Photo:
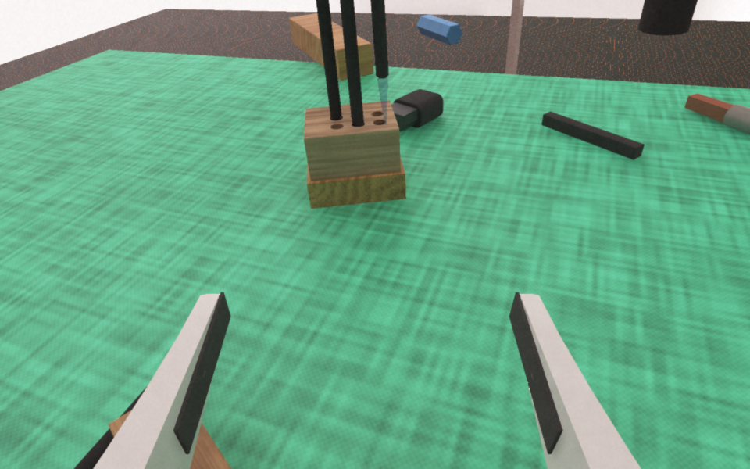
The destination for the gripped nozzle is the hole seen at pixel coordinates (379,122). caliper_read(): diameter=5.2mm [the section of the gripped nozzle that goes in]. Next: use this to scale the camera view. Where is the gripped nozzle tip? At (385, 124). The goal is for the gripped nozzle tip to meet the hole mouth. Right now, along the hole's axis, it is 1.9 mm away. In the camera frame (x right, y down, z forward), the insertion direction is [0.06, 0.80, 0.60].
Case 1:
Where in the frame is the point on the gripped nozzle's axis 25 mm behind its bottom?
(382, 73)
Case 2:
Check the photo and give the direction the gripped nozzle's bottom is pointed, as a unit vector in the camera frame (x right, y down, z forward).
[0.07, 0.80, 0.60]
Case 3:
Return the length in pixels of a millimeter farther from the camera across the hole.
0.8
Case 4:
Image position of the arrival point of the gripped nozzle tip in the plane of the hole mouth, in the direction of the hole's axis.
(385, 127)
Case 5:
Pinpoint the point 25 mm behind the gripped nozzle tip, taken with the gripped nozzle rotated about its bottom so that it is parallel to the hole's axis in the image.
(382, 73)
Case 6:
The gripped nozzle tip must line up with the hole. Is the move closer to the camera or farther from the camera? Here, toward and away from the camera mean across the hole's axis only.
farther
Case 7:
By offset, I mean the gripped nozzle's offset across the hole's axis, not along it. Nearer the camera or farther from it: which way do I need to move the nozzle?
Farther from it.
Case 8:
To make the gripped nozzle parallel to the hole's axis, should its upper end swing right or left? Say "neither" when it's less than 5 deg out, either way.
neither
